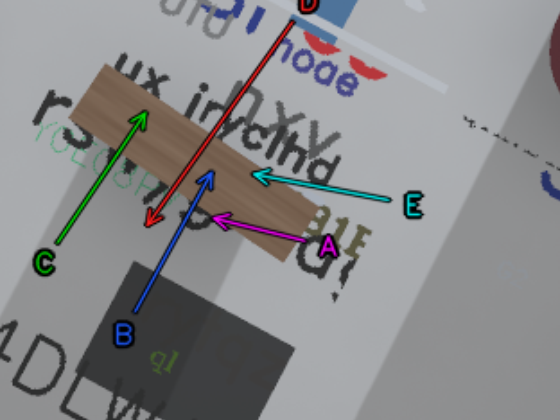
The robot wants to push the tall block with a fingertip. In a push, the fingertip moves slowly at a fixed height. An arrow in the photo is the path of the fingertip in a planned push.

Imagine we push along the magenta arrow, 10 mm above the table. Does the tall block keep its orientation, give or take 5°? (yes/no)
no
